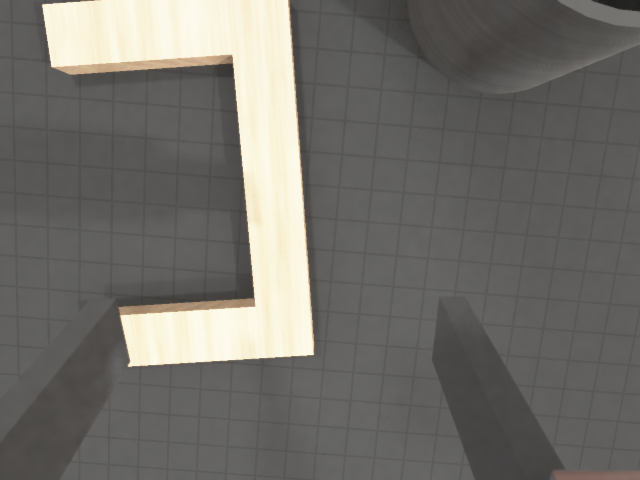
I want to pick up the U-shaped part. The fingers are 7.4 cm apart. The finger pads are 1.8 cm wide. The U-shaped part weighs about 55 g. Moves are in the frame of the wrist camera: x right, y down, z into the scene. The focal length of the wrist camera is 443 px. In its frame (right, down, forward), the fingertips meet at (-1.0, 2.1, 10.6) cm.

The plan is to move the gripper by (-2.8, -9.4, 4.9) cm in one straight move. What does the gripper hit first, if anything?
Nothing

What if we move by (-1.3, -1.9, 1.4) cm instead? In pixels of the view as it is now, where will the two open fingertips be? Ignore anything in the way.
(99, 249) and (372, 248)

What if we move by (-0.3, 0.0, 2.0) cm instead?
(144, 314) and (405, 313)

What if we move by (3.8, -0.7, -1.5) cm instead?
(277, 309) and (636, 306)
